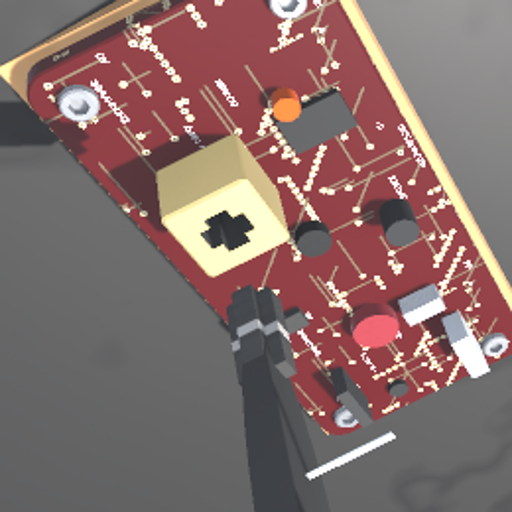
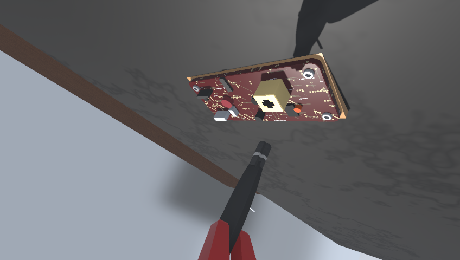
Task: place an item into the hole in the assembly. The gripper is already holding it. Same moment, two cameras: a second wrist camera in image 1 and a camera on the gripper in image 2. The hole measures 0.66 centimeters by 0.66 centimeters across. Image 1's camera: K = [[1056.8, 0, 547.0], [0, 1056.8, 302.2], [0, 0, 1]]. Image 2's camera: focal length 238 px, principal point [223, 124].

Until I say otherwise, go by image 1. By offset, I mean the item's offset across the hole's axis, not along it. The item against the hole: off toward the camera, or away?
toward the camera

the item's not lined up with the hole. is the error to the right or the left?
to the right

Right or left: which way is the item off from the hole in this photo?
It's off to the right.

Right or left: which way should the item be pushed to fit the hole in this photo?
It should be pushed to the left.

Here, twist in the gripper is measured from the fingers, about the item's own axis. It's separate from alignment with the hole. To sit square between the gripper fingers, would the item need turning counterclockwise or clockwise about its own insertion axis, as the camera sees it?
Counterclockwise

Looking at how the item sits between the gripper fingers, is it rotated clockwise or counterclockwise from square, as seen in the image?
Clockwise

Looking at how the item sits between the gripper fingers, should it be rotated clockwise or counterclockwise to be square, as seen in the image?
Counterclockwise
